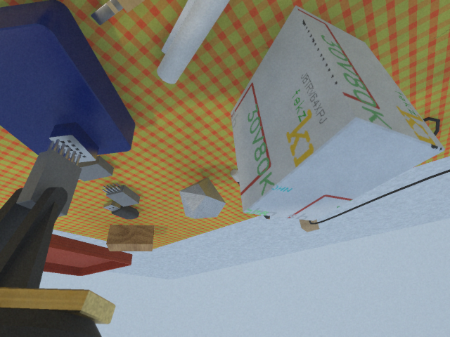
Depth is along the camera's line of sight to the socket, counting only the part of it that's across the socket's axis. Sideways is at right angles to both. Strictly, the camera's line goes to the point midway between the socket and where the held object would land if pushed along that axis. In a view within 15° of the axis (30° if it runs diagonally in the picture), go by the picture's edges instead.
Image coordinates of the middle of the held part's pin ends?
(66, 148)
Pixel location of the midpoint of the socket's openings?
(74, 149)
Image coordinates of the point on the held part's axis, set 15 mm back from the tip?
(57, 171)
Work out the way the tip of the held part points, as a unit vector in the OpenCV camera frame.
[-0.06, -0.83, 0.55]
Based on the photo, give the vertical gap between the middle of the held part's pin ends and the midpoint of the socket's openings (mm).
2.8 mm
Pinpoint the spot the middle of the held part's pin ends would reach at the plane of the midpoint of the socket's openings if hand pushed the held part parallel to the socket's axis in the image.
(68, 144)
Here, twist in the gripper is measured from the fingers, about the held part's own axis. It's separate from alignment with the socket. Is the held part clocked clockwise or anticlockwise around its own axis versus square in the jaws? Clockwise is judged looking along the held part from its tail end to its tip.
Anticlockwise
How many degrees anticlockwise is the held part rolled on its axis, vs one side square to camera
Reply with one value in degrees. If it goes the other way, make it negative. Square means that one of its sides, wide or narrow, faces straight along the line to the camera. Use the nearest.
-34
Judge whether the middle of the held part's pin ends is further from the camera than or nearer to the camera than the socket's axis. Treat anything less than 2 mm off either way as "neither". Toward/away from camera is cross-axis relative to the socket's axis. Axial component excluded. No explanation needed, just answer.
Nearer
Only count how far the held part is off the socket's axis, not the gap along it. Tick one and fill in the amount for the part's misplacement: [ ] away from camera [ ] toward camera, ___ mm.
Toward camera, 3.6 mm
